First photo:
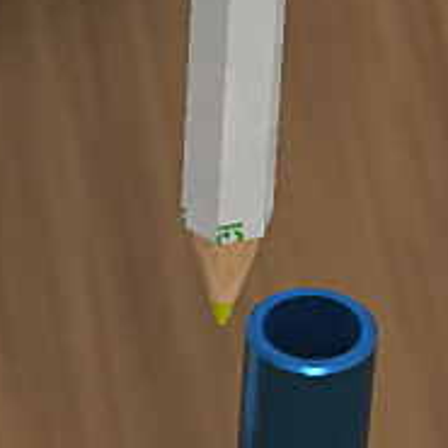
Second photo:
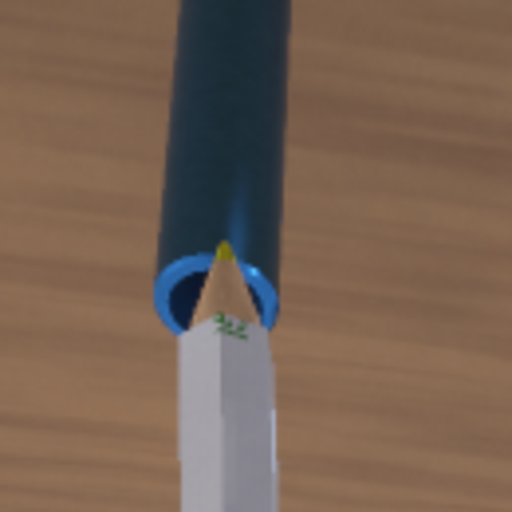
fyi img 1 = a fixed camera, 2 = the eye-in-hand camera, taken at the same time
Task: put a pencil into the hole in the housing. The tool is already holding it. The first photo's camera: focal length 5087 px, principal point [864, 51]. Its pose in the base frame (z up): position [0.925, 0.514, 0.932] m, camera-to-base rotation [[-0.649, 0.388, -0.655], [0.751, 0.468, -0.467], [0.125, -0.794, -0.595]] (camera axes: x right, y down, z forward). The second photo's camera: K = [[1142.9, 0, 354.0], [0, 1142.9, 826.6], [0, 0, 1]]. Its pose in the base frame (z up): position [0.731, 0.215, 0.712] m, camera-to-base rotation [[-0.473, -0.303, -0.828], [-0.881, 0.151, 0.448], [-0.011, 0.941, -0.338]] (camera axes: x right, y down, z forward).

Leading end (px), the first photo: [221, 321]
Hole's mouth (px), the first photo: [312, 327]
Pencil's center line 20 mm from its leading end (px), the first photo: [230, 142]
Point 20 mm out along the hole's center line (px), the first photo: [325, 157]
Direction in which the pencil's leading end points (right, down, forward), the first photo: [-0.11, 0.83, 0.54]
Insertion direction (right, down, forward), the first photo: [-0.13, 0.79, 0.59]
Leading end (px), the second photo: [224, 245]
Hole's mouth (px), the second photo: [216, 308]
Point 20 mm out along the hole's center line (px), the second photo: [204, 480]
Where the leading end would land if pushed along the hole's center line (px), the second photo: [225, 239]
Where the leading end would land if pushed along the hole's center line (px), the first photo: [221, 327]

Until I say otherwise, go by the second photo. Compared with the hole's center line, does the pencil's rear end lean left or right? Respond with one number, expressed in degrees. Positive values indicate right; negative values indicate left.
+4

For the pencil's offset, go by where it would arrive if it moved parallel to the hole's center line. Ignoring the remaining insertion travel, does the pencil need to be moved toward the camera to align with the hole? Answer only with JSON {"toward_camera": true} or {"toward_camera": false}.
{"toward_camera": false}

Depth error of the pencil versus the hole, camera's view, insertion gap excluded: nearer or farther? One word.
nearer
